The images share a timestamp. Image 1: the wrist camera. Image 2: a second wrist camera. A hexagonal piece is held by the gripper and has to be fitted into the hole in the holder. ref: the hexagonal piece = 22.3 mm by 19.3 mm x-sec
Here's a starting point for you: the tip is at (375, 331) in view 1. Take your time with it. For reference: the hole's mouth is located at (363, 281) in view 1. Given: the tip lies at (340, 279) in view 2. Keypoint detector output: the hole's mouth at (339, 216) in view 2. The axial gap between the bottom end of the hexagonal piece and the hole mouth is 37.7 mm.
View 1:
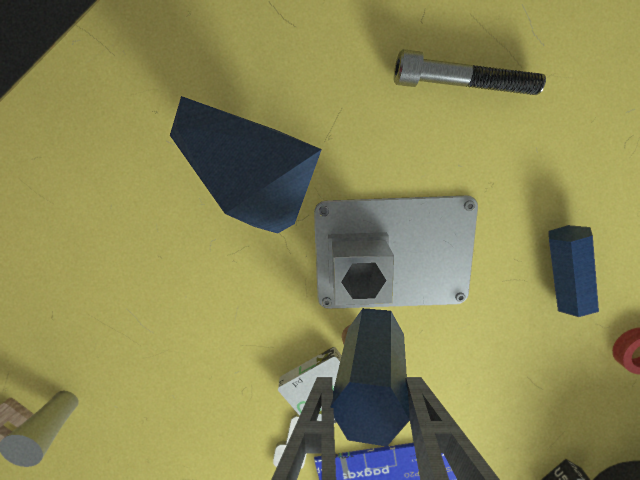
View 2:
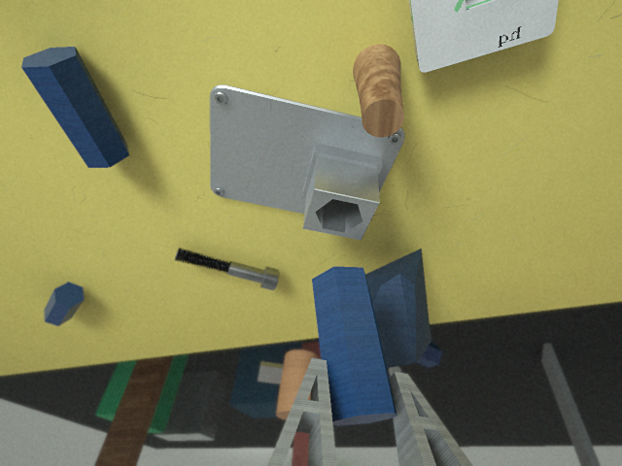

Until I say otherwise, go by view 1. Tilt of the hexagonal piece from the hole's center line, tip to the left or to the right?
right
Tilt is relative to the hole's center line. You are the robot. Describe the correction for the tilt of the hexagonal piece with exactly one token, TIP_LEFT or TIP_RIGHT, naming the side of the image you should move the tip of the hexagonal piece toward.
TIP_LEFT
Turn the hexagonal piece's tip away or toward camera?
toward
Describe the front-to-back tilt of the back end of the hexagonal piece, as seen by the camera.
Leaning toward the camera
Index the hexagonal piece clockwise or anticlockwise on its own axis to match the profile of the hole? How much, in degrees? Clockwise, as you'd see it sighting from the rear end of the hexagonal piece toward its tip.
anticlockwise, 2°
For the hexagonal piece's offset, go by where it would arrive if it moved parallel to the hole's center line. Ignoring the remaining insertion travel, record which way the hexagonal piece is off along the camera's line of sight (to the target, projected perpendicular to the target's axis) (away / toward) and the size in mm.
Away, 4.3 mm
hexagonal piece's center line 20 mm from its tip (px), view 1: (373, 359)
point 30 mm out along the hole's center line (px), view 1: (372, 312)
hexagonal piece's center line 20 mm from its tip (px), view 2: (349, 331)
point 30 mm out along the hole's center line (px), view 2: (338, 269)
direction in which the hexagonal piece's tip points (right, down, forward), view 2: [-0.10, -0.81, 0.57]
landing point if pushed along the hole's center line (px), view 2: (341, 210)
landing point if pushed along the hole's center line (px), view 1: (364, 289)
